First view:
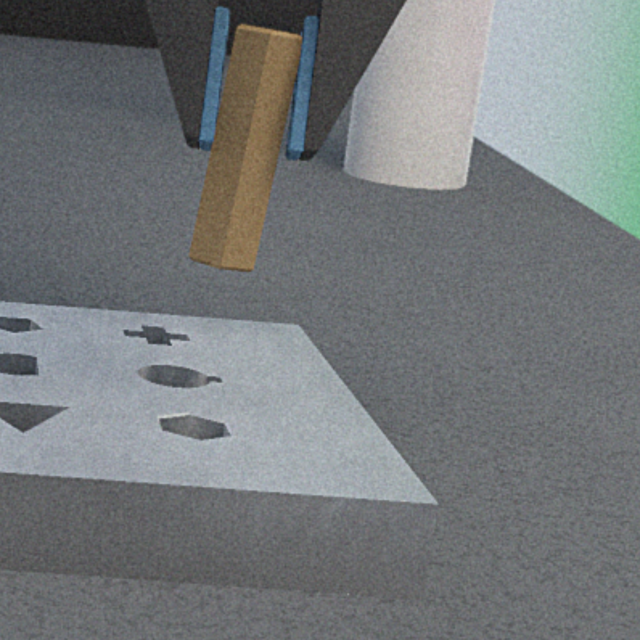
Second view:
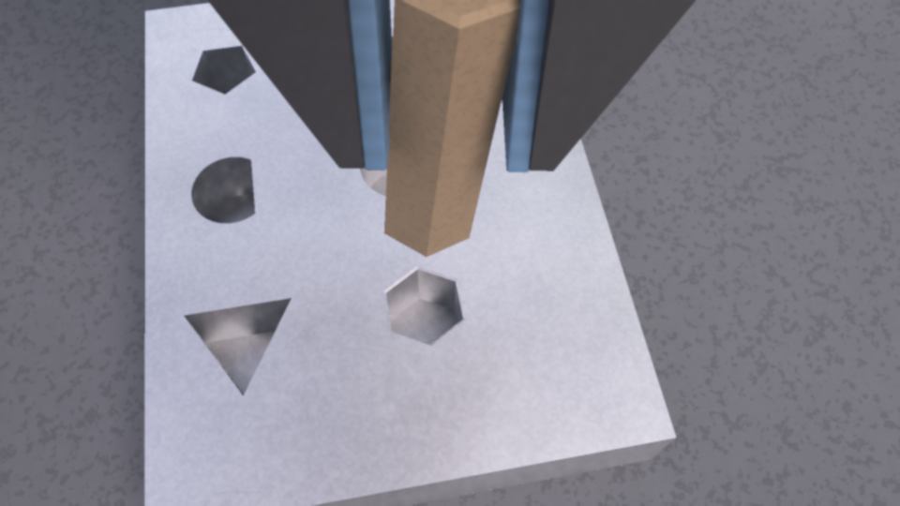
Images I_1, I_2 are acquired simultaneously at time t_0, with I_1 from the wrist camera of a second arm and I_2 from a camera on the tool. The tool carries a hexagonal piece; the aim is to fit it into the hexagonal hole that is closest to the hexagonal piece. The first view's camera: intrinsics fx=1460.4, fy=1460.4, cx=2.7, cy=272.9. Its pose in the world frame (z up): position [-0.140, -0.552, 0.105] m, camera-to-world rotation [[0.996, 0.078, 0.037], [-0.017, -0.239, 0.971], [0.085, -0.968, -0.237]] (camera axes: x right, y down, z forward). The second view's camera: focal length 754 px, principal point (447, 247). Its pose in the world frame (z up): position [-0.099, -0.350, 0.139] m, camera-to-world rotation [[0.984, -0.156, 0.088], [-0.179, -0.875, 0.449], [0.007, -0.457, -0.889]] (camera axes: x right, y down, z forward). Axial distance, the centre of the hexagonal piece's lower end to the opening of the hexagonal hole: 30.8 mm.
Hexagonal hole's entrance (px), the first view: (194, 425)
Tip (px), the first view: (220, 263)
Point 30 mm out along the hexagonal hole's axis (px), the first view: (214, 267)
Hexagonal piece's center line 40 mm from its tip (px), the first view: (268, 40)
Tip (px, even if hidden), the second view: (427, 217)
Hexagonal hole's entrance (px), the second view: (424, 304)
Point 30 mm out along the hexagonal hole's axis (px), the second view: (420, 220)
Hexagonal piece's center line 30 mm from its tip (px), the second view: (447, 63)
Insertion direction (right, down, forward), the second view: [-0.01, 0.46, 0.89]
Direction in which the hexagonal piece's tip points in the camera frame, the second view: [-0.09, 0.50, 0.86]
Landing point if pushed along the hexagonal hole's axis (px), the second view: (430, 304)
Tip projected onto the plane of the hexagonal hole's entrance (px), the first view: (200, 426)
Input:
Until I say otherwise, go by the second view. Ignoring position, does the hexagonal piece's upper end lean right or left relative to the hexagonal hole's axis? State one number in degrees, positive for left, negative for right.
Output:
-5
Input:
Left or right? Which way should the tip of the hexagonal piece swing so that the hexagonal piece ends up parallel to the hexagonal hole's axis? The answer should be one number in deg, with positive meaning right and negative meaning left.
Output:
5
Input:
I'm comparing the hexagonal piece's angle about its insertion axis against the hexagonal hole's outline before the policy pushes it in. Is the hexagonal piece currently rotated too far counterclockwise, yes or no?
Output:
No.
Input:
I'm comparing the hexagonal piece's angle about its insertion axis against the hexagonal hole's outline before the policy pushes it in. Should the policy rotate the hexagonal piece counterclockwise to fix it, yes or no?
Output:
Yes.
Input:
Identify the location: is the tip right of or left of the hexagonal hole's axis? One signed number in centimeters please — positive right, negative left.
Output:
0.10
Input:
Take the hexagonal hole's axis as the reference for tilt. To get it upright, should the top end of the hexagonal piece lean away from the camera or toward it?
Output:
toward
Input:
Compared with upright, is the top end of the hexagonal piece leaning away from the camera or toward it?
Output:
away
